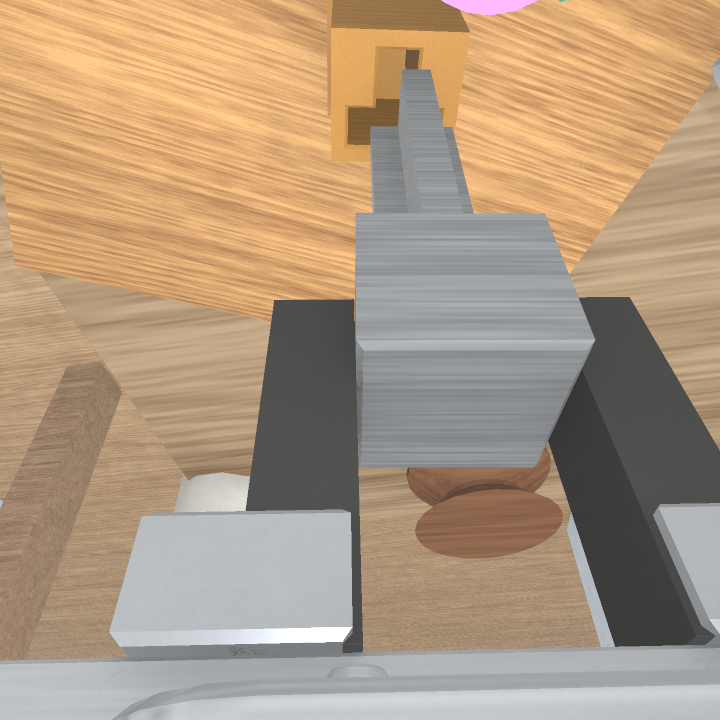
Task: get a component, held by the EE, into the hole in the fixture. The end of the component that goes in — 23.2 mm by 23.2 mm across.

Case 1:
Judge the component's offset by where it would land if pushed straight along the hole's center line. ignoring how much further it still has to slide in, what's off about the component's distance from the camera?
it's too far
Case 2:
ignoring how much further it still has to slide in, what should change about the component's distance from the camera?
make it closer
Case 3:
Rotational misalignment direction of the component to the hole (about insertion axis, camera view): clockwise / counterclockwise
counterclockwise
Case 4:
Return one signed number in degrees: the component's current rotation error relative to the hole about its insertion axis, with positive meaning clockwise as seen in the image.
-2
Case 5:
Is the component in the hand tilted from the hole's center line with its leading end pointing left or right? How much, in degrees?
1° right
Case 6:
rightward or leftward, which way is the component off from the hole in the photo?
rightward
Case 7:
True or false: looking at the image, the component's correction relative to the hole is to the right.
False
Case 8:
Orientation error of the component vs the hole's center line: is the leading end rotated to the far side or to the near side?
Near side
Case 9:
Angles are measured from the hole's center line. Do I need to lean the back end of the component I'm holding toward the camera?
Yes.
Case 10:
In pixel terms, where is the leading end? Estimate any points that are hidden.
x=412, y=113
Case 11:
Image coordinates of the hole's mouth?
x=395, y=101
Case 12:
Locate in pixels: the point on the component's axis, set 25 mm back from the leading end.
x=419, y=158
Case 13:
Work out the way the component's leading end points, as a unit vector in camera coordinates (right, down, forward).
[-0.01, -0.75, 0.66]
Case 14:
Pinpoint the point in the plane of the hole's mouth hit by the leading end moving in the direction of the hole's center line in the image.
x=411, y=108
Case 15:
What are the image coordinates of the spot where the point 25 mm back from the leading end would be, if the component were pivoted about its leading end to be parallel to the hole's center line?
x=420, y=155
